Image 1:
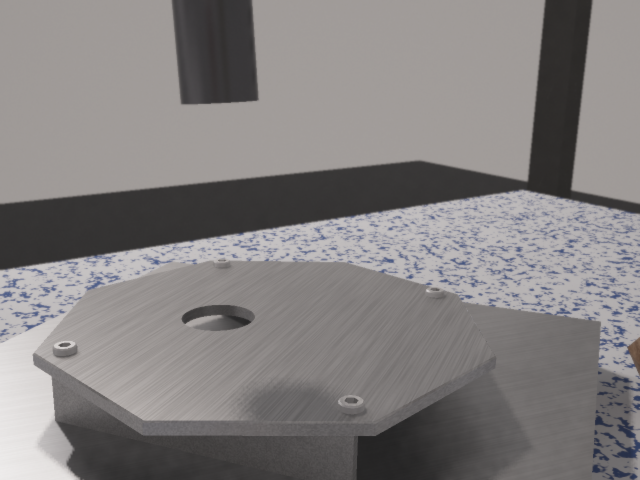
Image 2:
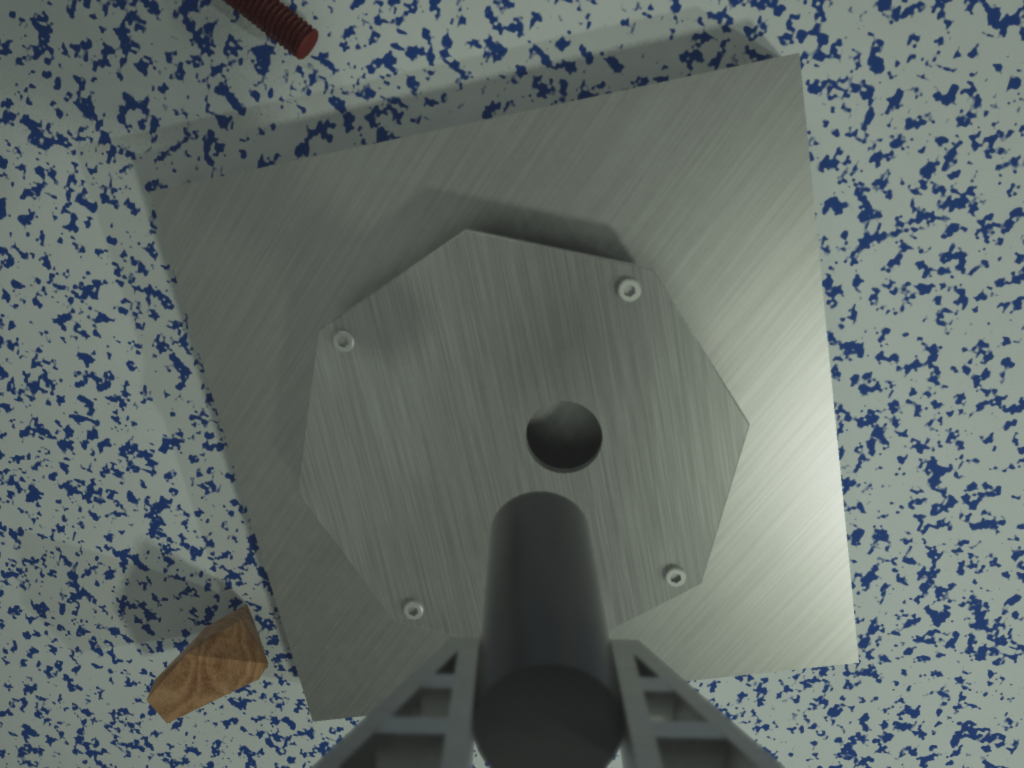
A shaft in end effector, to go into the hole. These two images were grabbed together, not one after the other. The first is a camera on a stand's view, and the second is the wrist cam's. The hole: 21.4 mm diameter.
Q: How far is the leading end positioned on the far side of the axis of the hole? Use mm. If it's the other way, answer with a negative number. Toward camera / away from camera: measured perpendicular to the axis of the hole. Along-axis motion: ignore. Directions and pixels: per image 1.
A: -3
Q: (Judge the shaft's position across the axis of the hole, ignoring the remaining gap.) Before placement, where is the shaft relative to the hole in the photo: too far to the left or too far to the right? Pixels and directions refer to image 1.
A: It's too far to the right.
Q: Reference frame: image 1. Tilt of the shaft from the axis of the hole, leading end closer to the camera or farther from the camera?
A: Closer
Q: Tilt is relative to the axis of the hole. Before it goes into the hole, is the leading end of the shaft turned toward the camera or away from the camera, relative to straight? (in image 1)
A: toward
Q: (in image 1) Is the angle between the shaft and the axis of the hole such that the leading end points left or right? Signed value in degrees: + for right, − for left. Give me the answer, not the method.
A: 4
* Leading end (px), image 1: [220, 102]
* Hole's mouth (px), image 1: [218, 317]
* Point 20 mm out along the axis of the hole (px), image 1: [217, 252]
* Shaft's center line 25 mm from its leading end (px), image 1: [212, 5]
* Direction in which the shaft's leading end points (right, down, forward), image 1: [0.04, 0.97, 0.22]
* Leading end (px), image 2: [539, 538]
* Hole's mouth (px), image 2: [563, 437]
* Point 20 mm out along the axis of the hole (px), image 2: [561, 464]
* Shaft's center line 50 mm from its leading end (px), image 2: [546, 698]
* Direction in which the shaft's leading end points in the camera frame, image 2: [0.01, -0.29, 0.96]
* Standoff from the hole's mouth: 63 mm
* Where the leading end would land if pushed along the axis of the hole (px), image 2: [553, 433]
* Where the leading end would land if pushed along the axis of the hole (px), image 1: [223, 320]
